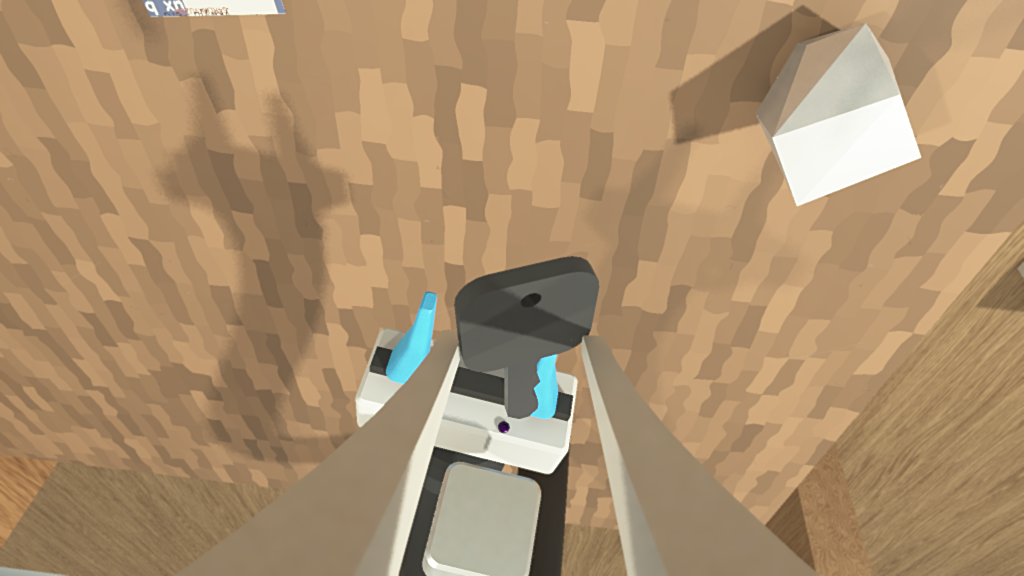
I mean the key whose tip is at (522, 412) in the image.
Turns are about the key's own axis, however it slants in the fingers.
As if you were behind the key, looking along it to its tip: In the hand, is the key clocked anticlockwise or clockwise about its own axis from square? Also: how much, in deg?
19° anticlockwise
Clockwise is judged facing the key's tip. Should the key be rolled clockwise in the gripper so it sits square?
no
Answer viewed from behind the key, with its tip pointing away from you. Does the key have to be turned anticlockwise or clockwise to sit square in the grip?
clockwise
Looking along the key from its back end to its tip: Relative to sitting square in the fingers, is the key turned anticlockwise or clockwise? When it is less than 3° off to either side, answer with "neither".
anticlockwise
